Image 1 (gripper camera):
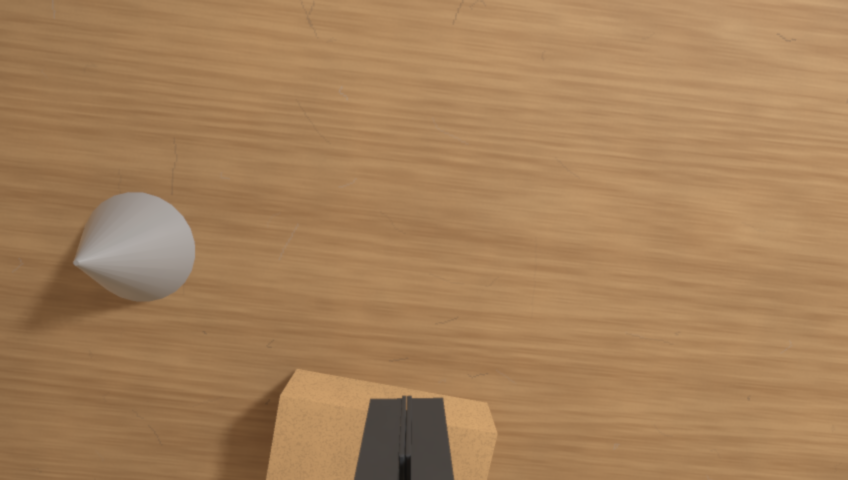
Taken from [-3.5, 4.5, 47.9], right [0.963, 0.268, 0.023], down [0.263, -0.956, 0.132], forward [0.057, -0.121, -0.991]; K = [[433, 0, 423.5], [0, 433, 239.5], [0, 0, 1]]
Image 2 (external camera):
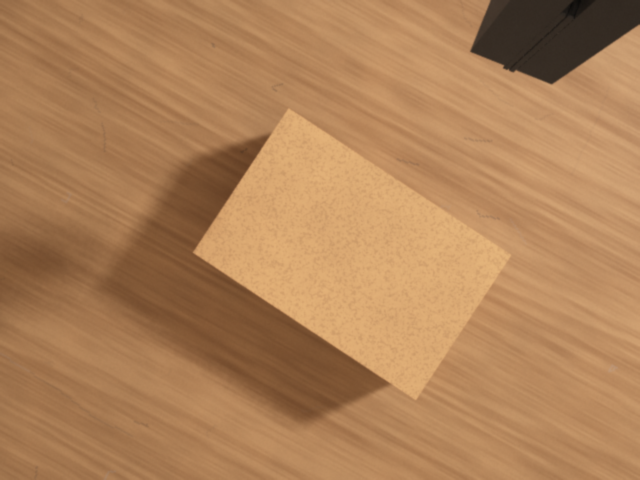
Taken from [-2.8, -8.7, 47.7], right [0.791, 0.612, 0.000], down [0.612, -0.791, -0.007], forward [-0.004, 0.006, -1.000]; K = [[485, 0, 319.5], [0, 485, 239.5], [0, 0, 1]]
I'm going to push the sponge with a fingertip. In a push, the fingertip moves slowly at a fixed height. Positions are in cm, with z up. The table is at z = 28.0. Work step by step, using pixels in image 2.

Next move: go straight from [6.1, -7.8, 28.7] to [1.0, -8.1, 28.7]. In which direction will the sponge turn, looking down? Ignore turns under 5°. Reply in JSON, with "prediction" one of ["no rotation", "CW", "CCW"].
Center of mass: [349, 253]
Path: [513, 363] to [405, 291]
The line of the push goes through the center of mass.
That leaves almost no lever to turn it.
Answer: {"prediction": "no rotation"}
